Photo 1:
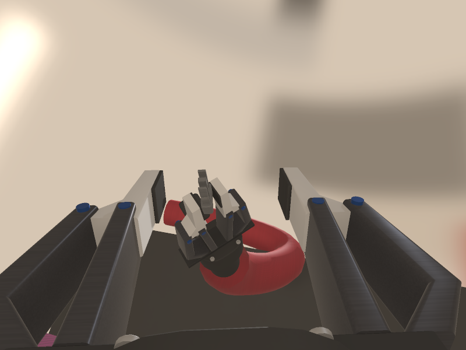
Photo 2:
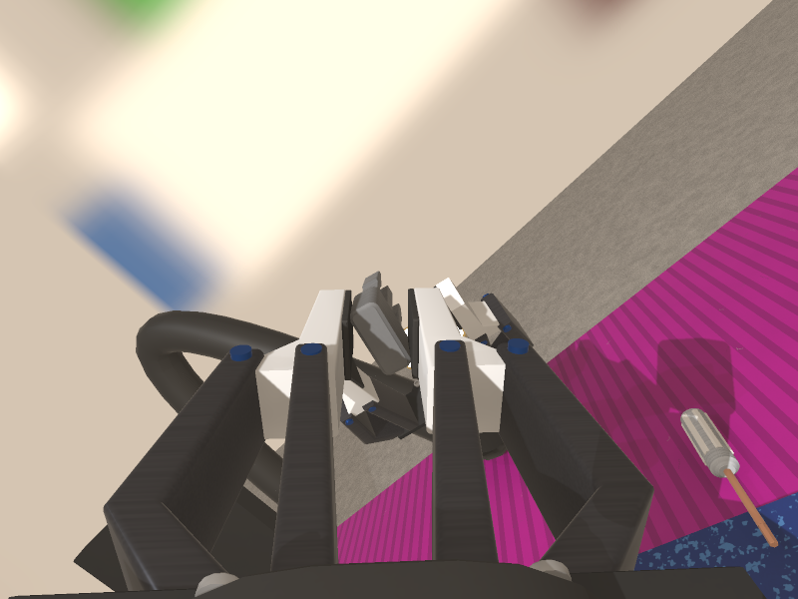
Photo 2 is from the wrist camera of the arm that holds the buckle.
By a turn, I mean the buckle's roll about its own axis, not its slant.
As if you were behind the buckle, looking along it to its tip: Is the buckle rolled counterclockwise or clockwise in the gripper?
counterclockwise
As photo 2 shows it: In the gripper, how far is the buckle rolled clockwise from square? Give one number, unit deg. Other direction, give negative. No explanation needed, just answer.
-29
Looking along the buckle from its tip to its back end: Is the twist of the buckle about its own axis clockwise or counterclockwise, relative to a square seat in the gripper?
clockwise
